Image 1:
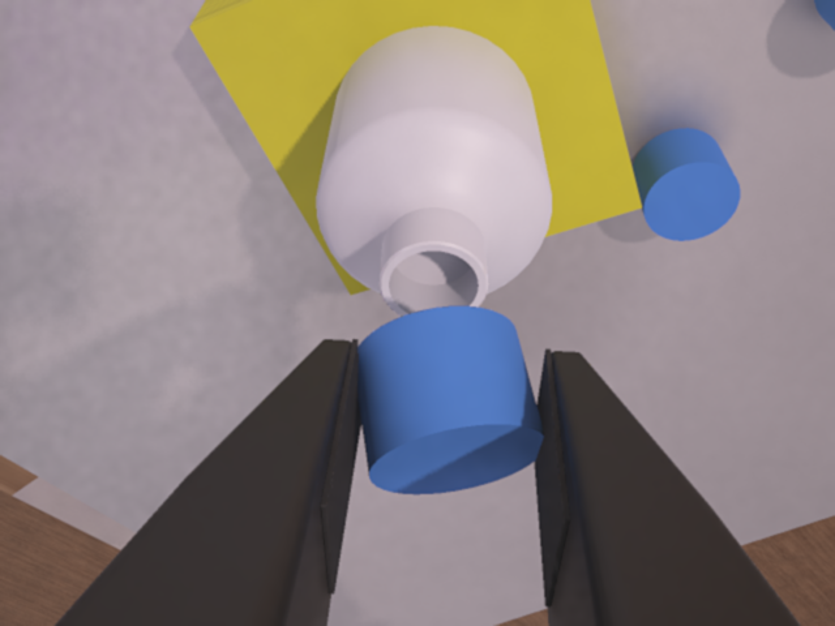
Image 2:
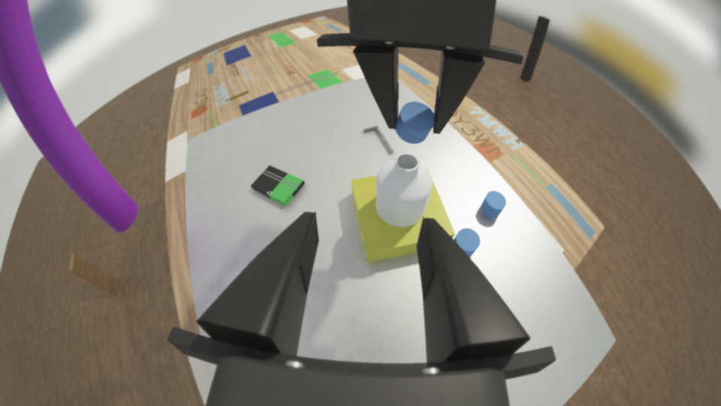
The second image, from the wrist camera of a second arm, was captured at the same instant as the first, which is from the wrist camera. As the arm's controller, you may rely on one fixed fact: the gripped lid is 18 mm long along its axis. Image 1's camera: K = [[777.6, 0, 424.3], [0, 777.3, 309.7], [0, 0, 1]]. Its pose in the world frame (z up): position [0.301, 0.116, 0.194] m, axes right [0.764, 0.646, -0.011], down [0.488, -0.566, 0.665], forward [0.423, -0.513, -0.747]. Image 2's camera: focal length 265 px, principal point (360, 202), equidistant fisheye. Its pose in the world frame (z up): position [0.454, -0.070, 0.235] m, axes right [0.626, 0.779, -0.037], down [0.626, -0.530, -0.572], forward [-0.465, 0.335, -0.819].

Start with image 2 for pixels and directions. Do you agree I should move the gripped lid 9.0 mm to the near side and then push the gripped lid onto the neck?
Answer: No. Swing the gripped lid's tail end 11° left and 17° to the far side, pivoting on its leading end. Then make that move, and push it straight on.
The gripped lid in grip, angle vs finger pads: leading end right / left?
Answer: Left
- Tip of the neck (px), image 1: (433, 286)
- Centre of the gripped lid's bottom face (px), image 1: (435, 349)
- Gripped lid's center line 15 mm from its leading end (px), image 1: (454, 441)
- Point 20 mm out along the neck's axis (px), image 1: (433, 364)
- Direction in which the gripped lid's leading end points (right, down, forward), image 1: [-0.17, -0.84, 0.51]
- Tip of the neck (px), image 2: (407, 161)
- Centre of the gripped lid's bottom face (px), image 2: (411, 129)
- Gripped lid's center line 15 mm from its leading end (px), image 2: (416, 118)
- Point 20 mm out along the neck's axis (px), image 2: (409, 142)
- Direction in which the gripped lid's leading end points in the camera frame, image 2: [-0.09, 0.28, 0.96]
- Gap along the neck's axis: 25.7 mm
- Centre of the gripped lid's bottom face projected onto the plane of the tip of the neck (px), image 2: (408, 153)
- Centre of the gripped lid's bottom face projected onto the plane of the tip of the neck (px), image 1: (435, 247)
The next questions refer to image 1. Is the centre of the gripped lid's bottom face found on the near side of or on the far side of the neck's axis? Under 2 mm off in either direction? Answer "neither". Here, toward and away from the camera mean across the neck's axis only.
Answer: Near side
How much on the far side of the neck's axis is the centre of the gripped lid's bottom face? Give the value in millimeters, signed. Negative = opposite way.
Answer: -9.0
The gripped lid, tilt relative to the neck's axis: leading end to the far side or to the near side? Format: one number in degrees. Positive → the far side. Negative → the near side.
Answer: -17
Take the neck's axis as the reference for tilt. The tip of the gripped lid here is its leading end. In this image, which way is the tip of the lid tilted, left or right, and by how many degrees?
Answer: Left, 10 degrees
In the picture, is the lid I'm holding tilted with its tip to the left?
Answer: Yes
